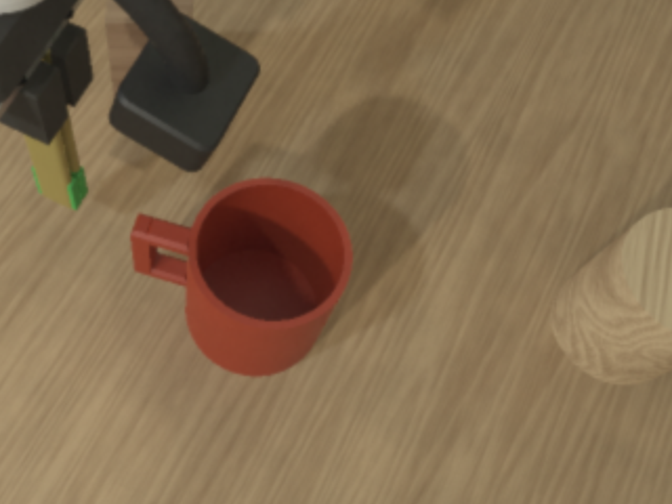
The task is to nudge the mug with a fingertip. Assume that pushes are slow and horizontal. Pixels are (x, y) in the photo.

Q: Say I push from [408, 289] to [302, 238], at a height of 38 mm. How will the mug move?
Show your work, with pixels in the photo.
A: In the photo, it goes mostly left.
The center of mass is at [247, 283].
The push's line passes above the center of mass.
Pushing left, above the center of mass, turns it counterclockwise.
Answer: It slides, and turns counterclockwise by about 25° (seen from above).
